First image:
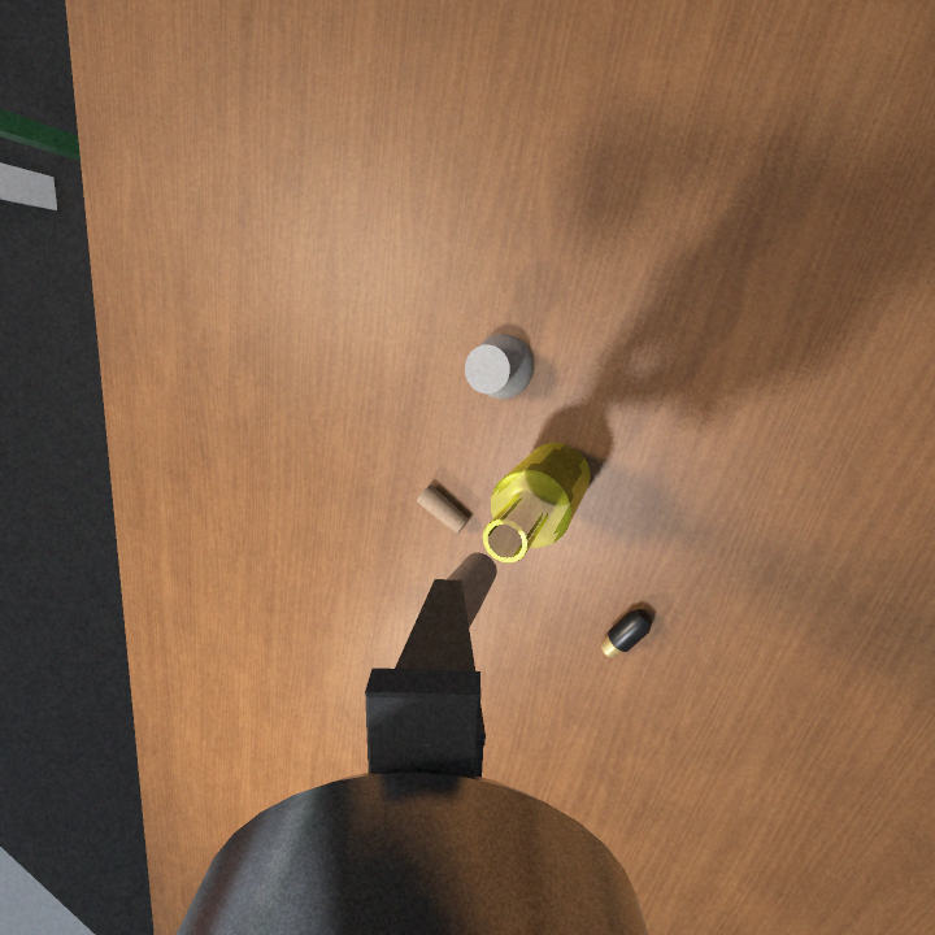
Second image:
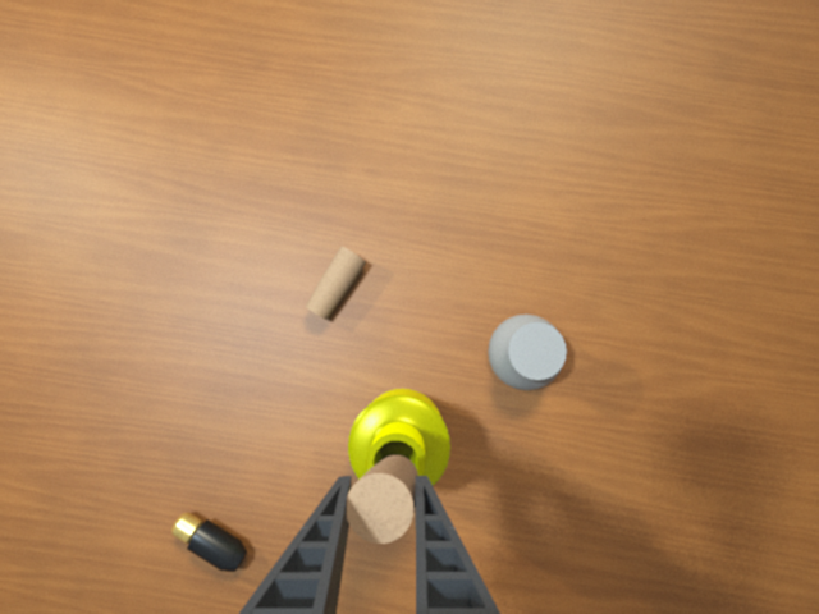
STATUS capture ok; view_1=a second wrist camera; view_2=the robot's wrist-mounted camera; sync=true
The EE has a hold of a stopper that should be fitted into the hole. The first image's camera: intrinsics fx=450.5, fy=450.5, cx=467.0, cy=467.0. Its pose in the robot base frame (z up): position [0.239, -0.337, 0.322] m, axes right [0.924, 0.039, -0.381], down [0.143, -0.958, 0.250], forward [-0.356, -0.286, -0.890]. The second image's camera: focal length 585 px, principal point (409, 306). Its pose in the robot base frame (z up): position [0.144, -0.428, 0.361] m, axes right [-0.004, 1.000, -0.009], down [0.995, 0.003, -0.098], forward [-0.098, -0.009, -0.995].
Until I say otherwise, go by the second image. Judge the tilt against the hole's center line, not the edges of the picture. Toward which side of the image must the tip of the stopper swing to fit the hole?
Left
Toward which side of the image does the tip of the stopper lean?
Right
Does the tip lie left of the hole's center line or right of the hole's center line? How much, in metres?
Right, 0.0012 m
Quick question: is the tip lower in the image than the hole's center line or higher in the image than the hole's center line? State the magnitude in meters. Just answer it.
Higher, 0.0006 m
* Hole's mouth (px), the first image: (504, 541)
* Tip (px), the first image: (480, 567)
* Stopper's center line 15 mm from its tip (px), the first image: (467, 587)
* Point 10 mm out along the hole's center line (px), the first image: (498, 549)
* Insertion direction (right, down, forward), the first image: [0.38, -0.25, 0.89]
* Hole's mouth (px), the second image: (395, 463)
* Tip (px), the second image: (396, 477)
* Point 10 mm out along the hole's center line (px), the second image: (395, 468)
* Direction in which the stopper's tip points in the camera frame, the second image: [0.08, 0.10, 0.99]
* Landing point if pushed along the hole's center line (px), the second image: (398, 462)
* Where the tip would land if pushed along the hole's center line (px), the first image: (503, 538)
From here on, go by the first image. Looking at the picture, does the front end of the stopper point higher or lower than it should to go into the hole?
higher
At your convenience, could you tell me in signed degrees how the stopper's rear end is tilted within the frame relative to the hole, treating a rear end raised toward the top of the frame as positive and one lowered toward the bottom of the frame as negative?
-4°
